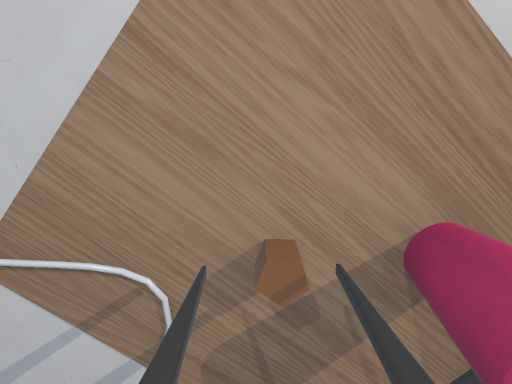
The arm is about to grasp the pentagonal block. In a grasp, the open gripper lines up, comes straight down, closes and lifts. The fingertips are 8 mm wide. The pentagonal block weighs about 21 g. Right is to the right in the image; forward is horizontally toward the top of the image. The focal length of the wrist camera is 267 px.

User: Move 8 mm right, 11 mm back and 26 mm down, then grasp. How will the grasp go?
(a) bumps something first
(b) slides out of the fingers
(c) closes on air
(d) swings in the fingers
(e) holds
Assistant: e
